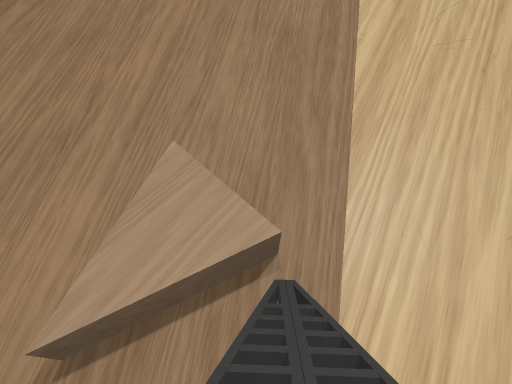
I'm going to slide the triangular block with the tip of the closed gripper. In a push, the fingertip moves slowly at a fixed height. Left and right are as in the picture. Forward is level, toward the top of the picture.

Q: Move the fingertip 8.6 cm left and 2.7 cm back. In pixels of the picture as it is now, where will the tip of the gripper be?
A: (30, 368)

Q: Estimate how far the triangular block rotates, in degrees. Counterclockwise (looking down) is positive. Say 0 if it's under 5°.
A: 0
